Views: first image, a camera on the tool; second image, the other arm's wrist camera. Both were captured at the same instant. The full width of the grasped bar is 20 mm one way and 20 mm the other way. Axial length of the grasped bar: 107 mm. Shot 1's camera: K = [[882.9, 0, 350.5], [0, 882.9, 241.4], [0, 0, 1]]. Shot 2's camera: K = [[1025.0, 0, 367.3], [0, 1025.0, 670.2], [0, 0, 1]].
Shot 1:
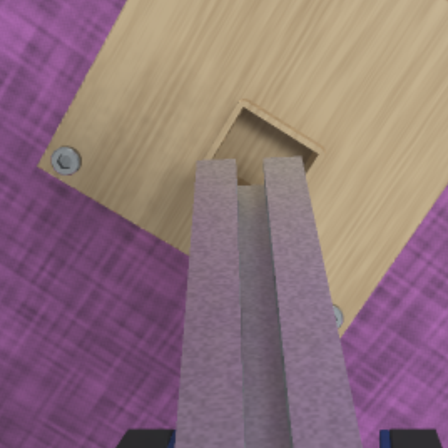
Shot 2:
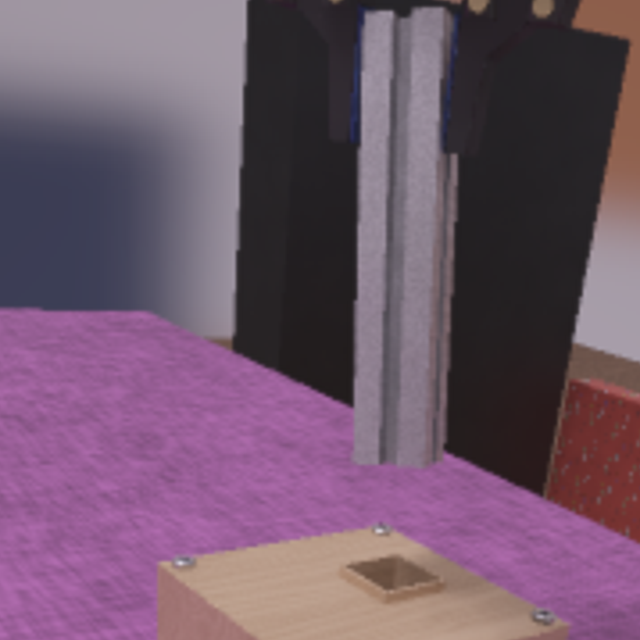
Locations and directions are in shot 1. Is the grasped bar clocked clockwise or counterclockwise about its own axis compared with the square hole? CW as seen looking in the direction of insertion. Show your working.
Across its tip, its midline runs from [200, 207] to [302, 203]
Matched to the square hole, that would run from [206, 182] to [294, 228]
So it's rolled about 33° counterclockwise
Answer: Counterclockwise

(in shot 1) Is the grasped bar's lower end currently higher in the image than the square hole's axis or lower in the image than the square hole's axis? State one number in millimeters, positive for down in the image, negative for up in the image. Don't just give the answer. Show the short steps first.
Tip at [251, 205], square hole at [258, 166]
Gap along the axis ≈ 32.3 mm
Pushed straight in, it lands at [267, 168]
Its miss has a component of 1.0 px down in the image
Scale that way ≈ 4.21 px/mm
Offset = 1.0 / 4.21 = 0.2 mm
Answer: 0.2

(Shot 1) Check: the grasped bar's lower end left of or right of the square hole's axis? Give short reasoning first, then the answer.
Tip at [251, 205], square hole at [258, 166]
Gap along the axis ≈ 32.3 mm
Pushed straight in, it lands at [267, 168]
Its miss has a component of 9.1 px right
Scale that way ≈ 4.31 px/mm
Offset = 9.1 / 4.31 = 2.1 mm
Answer: Right

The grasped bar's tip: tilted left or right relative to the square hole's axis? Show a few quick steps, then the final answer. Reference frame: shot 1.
Tip at [251, 205]
50 mm back along its center line: [260, 346]
If it were straight, that would be at [211, 300]
The difference has a component of 46.3 px right
At about 6.87 px/mm, that's 46.3 / 6.87 = 6.7 mm
Its back end leans asin(6.7 / 50) = 8° that way, so its tip points left
Answer: Left

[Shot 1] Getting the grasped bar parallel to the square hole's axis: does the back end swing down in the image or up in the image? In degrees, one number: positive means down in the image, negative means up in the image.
-9

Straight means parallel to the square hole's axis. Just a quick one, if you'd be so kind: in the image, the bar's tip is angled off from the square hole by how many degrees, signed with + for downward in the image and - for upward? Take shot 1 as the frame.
-9°

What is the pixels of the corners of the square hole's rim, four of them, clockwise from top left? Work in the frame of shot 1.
[243, 106], [318, 154], [273, 224], [198, 179]

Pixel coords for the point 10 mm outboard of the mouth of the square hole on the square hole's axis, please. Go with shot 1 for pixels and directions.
[253, 177]

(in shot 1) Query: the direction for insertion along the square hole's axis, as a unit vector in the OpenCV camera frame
[0.01, -0.31, 0.95]

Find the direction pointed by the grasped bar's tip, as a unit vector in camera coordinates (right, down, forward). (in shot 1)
[-0.13, -0.45, 0.88]

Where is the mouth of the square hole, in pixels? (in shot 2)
[392, 572]

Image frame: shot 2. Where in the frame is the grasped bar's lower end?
[399, 462]

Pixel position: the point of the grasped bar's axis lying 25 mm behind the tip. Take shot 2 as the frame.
[402, 368]

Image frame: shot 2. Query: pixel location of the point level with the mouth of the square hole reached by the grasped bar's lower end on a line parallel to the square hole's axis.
[385, 570]

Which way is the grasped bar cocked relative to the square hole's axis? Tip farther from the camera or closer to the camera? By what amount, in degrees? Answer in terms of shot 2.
11° closer

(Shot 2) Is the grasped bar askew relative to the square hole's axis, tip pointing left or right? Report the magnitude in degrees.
5° right

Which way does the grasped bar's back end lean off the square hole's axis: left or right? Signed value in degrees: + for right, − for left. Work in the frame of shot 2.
-5
